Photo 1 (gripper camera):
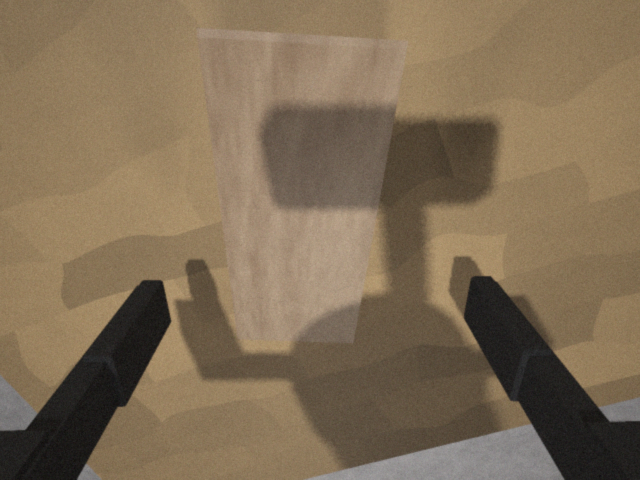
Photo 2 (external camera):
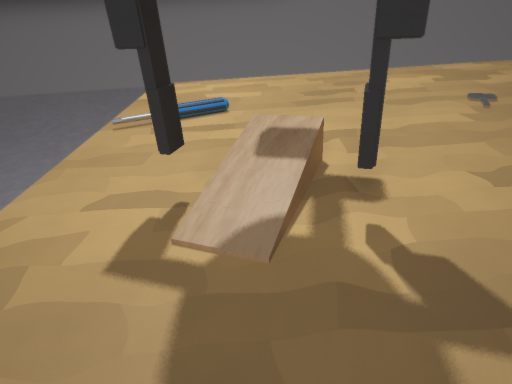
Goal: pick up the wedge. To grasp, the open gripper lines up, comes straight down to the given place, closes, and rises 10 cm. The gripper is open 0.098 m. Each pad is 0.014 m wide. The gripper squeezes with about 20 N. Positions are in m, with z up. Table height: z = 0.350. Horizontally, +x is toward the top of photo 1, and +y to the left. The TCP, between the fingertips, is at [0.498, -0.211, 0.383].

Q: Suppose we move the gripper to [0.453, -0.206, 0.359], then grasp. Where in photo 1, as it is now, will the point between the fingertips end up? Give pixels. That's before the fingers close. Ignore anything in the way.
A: [305, 354]

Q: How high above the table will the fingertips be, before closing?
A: 0.009 m

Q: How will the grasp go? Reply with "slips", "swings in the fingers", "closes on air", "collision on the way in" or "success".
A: closes on air
